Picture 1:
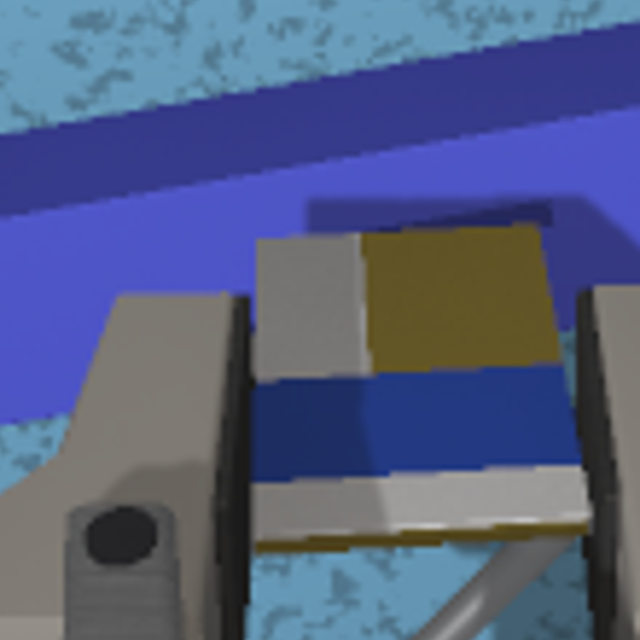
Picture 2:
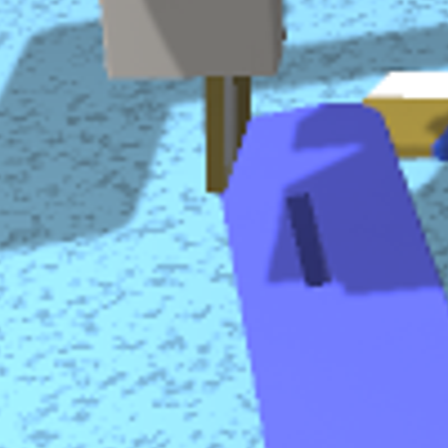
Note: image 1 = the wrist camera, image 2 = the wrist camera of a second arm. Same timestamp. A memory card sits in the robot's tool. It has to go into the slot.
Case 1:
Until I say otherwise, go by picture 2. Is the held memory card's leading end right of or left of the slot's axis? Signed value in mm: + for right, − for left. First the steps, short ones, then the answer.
Leading end at (229, 156), slot at (307, 238)
Gap along the axis ≈ 11.9 mm
Pushed straight in, it lands at (248, 252)
Its miss has a component of 60.9 px left
Scale that way ≈ 8.91 px/mm
Offset = 60.9 / 8.91 = 6.8 mm
Answer: -6.8
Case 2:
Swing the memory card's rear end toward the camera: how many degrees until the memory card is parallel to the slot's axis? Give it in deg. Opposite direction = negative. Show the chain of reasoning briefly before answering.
If it were straight, the memory card would be seen about 67° from end-on
It's seen about 70° from end-on
Its rear end leans 70 - 67 = 3° away from the camera, so its leading end points toward the camera
Answer: 3
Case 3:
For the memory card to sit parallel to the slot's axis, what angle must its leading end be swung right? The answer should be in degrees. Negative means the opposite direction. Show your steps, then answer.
Leading end at (229, 156)
10 mm back along its center line: (227, 70)
If it were straight, that would be at (212, 73)
The difference has a component of 15.8 px right
At about 9.13 px/mm, that's 15.8 / 9.13 = 1.7 mm
Its rear end leans asin(1.7 / 10) = 10° that way, so its leading end points left
Answer: 10
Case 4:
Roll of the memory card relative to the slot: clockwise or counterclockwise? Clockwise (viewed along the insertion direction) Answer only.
clockwise
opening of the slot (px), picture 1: (419, 235)
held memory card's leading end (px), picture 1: (397, 239)
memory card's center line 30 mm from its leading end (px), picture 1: (421, 515)
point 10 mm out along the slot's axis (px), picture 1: (417, 295)
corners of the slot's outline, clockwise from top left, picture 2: (285, 197), (308, 192), (332, 283), (306, 288)
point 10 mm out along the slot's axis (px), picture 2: (292, 158)
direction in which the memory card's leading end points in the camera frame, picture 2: [0.02, 0.96, 0.28]
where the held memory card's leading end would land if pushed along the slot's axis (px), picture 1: (400, 170)
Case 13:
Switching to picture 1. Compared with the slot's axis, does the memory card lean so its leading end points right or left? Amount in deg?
left, 5°
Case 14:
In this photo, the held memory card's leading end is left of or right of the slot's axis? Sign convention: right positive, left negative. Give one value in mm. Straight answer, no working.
-1.9
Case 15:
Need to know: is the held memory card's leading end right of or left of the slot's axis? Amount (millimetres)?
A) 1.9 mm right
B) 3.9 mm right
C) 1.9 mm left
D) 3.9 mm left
C
